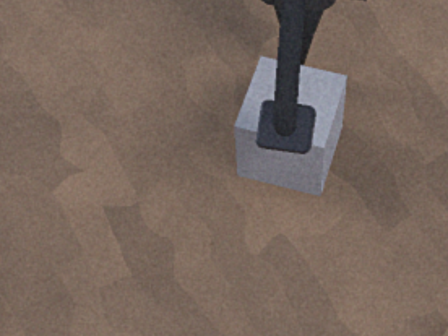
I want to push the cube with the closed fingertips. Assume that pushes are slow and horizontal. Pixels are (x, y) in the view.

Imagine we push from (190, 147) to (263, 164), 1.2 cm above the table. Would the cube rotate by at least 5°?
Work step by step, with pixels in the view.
In the view, it goes mostly right.
The center of mass is at (291, 126). Projected to the push's height, it's at (290, 142).
The push's line passes below the center of mass.
Pushing right, below the center of mass, turns it counterclockwise.
Answer: Yes.
